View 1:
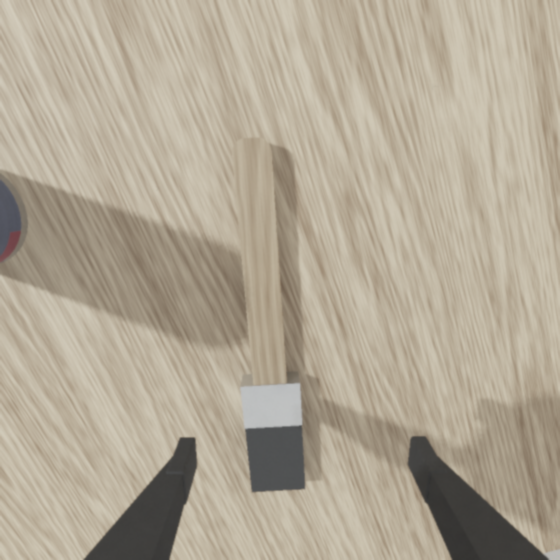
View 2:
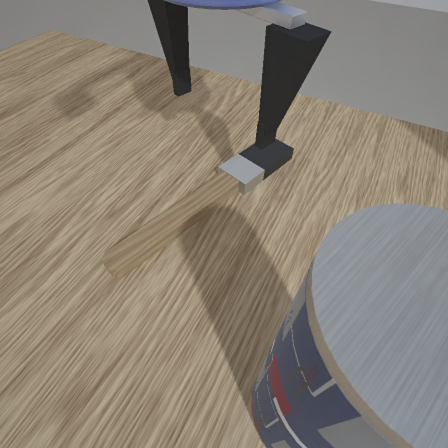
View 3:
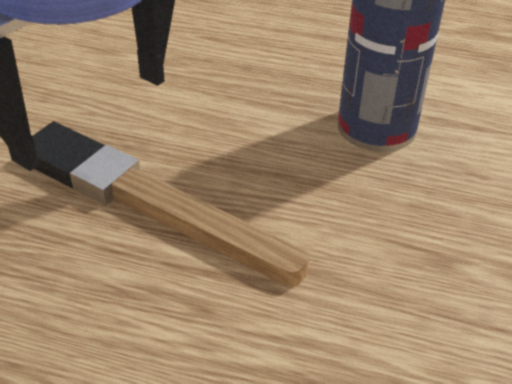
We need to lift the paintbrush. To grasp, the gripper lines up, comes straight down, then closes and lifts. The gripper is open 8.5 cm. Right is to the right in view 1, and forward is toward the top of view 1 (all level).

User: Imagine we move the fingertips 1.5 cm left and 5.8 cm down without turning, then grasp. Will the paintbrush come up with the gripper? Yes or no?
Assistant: Yes
